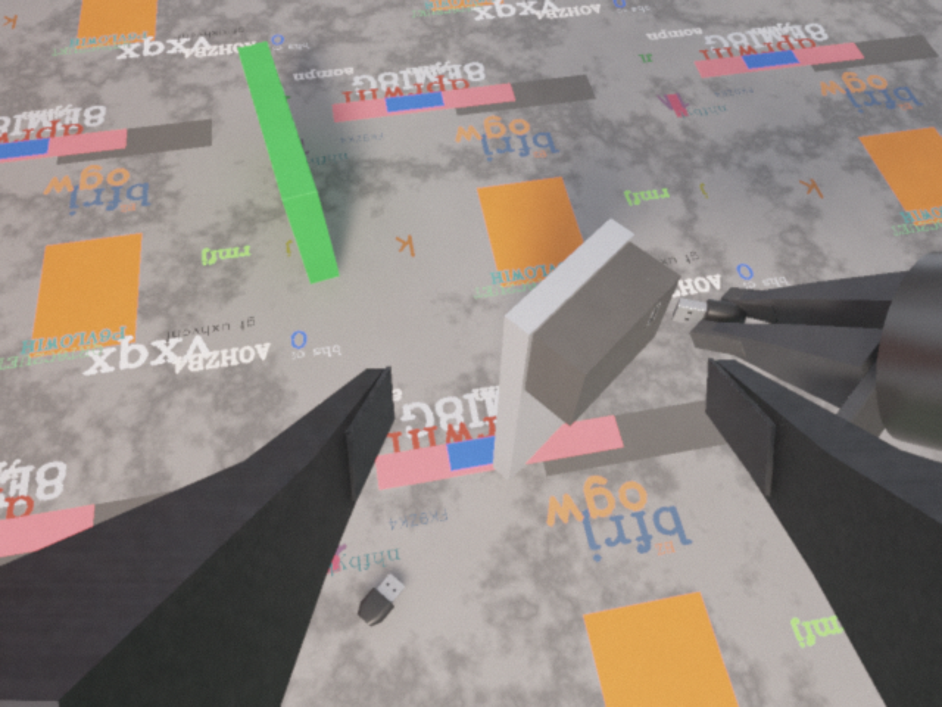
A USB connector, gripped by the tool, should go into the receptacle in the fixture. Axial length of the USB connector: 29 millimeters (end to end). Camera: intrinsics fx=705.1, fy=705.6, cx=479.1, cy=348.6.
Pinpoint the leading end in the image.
(675, 309)

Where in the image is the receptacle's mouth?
(653, 314)

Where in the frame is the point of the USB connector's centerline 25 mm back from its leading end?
(732, 320)

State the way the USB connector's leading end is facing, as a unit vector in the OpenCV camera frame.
[-0.98, -0.19, 0.10]

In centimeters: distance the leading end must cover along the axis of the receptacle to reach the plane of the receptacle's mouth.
0.8 cm

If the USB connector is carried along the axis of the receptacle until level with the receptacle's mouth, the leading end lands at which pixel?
(660, 298)

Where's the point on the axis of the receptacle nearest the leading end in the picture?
(668, 324)

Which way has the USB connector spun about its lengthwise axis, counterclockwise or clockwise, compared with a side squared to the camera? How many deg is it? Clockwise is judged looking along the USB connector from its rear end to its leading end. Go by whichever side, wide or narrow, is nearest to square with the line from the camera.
Clockwise, 36°

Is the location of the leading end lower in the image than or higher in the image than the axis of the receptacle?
Higher

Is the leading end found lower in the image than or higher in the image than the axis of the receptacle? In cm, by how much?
Higher, 0.7 cm

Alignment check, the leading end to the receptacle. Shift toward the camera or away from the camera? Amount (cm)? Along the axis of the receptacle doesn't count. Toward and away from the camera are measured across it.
Can't tell exactly from this view: probably between 0.3 cm toward and 1.3 cm away. I'd look again from closer, or from another side.

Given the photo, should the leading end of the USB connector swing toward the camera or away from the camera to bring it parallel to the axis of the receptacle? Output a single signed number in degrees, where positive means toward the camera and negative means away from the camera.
-18

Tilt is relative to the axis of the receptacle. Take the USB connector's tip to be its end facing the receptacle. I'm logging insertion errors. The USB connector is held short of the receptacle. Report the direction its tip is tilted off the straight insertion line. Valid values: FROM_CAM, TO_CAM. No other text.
TO_CAM

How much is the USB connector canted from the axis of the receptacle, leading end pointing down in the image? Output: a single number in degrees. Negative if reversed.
24

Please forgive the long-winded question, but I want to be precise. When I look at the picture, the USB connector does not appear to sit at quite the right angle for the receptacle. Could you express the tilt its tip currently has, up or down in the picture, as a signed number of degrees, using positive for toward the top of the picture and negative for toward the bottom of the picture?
-24°
